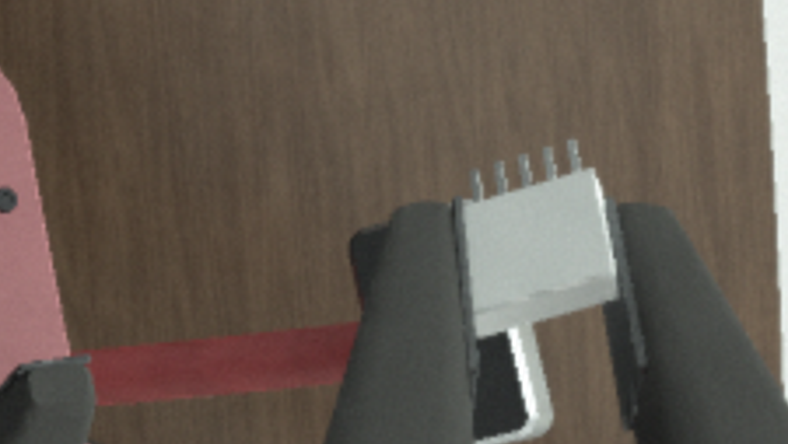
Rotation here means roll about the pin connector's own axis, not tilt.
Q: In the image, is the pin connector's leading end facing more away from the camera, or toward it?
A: away
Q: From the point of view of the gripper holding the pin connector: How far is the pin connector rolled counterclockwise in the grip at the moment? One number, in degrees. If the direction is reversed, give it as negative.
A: 23
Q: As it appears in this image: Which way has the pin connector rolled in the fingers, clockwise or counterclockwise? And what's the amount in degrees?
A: 23 degrees counterclockwise
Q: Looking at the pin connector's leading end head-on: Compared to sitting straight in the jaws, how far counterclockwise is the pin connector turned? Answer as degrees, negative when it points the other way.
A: -23
